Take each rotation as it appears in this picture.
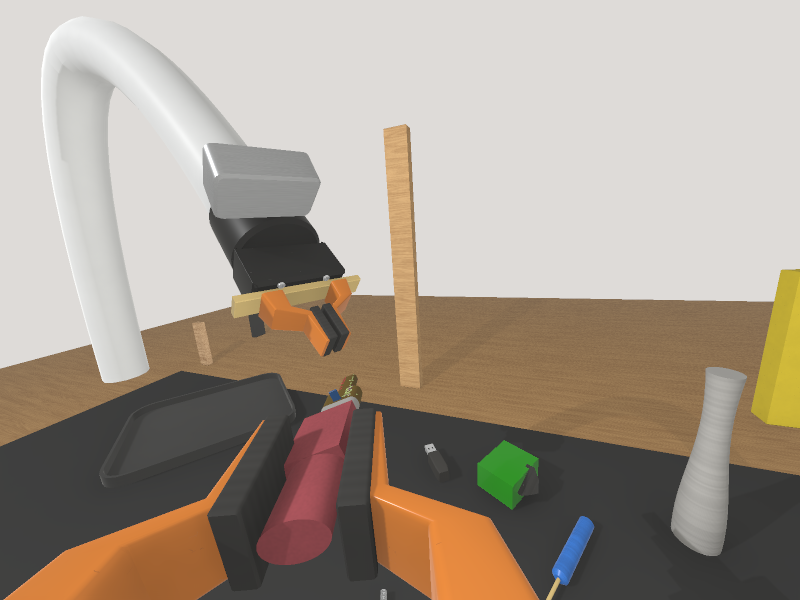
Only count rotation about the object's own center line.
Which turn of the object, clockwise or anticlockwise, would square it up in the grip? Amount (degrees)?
Clockwise, 20 degrees
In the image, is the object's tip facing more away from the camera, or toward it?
Away
